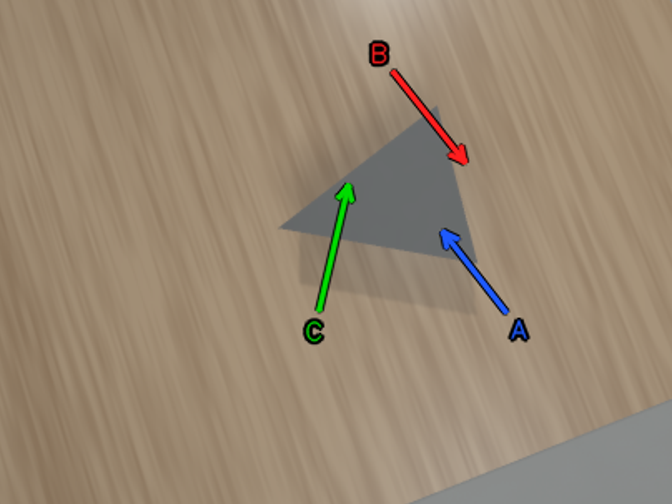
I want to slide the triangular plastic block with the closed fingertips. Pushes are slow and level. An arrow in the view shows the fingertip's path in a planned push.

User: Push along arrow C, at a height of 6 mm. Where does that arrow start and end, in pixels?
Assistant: From [319, 309] to [348, 186]

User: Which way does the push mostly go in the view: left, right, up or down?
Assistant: up

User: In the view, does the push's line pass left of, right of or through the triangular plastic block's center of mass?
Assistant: Left of it

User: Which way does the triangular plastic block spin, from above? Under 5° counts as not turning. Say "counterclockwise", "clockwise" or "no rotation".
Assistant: clockwise
